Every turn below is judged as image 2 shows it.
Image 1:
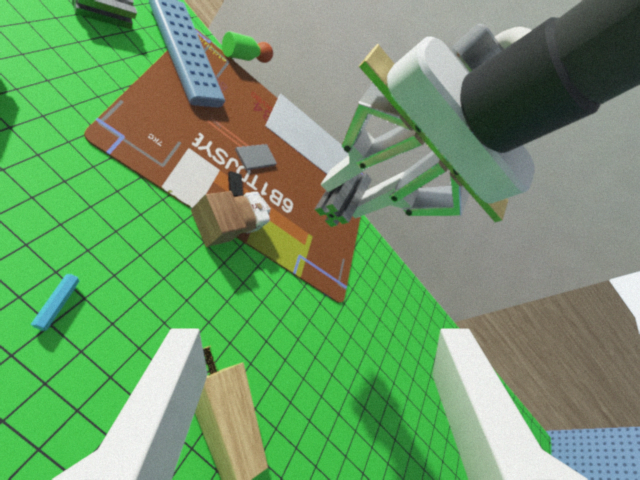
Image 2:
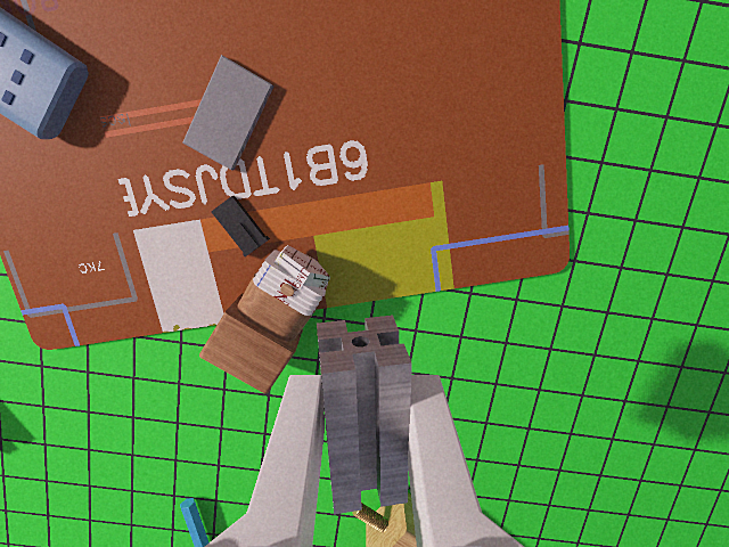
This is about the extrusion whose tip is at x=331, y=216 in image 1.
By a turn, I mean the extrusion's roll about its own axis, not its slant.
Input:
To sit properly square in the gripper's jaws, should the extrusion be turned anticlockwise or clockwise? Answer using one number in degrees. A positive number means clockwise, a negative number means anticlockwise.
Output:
9
